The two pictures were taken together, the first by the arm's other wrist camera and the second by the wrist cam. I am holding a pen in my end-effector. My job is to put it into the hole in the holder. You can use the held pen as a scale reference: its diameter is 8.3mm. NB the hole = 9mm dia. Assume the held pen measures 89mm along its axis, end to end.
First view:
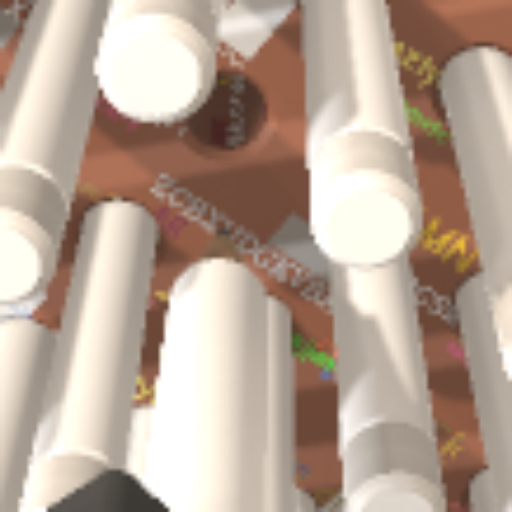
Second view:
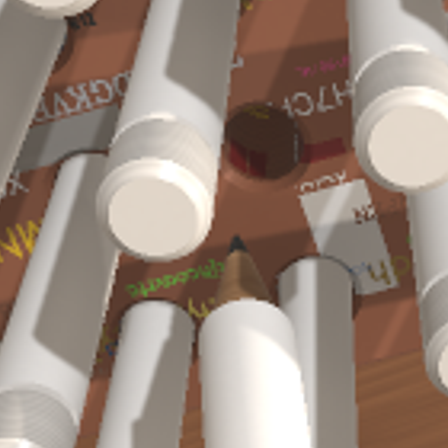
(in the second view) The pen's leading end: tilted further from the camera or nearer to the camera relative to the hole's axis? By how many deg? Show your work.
If it were straight, the pen would be seen about 28° from end-on
It's seen about 32° from end-on
Its back end leans 32 - 28 = 4° further from the camera, so its leading end points nearer to the camera
Final answer: Nearer, 4°
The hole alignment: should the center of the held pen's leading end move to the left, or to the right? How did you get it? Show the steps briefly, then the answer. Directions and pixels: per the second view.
Leading end at (236, 238), hole at (262, 148)
Gap along the axis ≈ 22.1 mm
Pushed straight in, it lands at (245, 142)
Its miss has a component of 16.8 px to the left
Scale that way ≈ 9.32 px/mm
Offset = 16.8 / 9.32 = 1.8 mm
Final answer: Right
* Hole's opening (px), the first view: (225, 116)
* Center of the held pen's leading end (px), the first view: (224, 231)
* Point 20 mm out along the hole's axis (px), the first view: (219, 203)
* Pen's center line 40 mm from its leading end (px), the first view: (208, 442)
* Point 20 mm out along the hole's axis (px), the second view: (255, 234)
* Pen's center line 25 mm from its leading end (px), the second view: (252, 399)
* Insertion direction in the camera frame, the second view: [-0.08, -0.54, 0.84]
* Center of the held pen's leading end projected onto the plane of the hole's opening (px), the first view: (229, 131)
